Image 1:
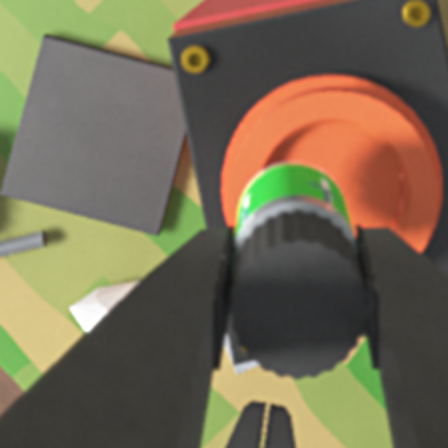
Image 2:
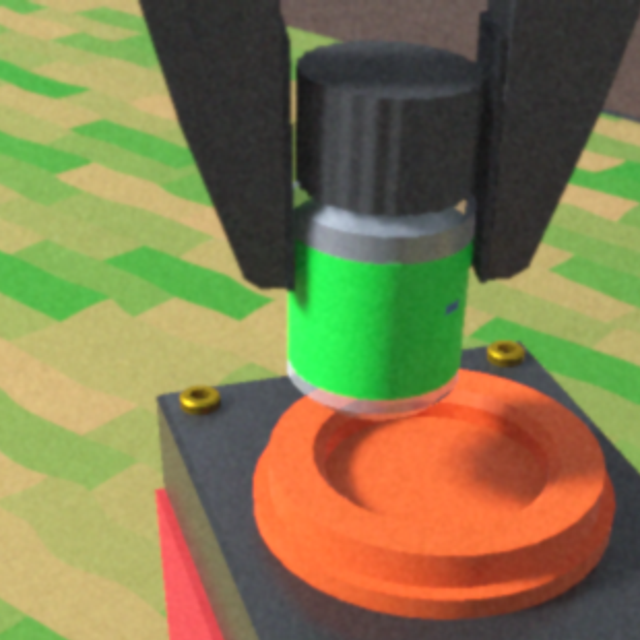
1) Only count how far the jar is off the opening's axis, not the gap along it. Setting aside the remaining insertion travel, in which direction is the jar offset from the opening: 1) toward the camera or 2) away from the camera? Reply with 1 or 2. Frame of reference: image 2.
1

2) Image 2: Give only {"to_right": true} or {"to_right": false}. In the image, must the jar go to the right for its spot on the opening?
{"to_right": true}
